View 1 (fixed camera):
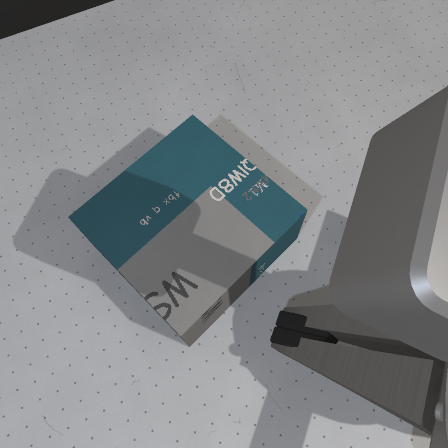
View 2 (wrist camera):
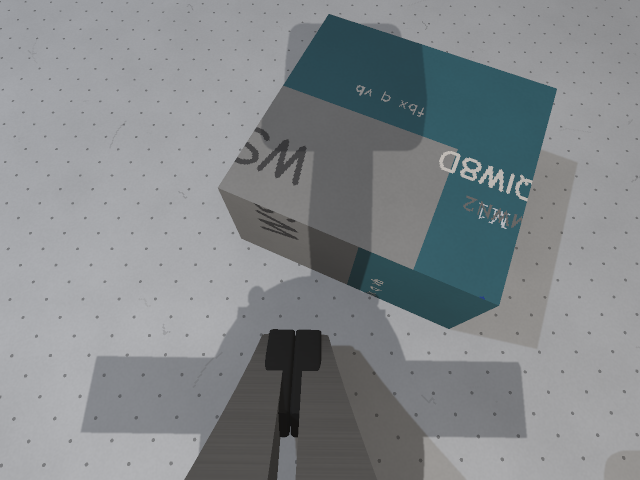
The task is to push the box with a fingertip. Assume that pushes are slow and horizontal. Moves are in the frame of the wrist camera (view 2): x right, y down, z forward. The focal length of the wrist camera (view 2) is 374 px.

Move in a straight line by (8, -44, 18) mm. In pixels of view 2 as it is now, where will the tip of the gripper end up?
(322, 197)

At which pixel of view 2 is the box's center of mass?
(387, 169)

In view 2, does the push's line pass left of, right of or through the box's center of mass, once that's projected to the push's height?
Left of it

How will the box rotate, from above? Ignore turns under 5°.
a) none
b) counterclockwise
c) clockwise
c
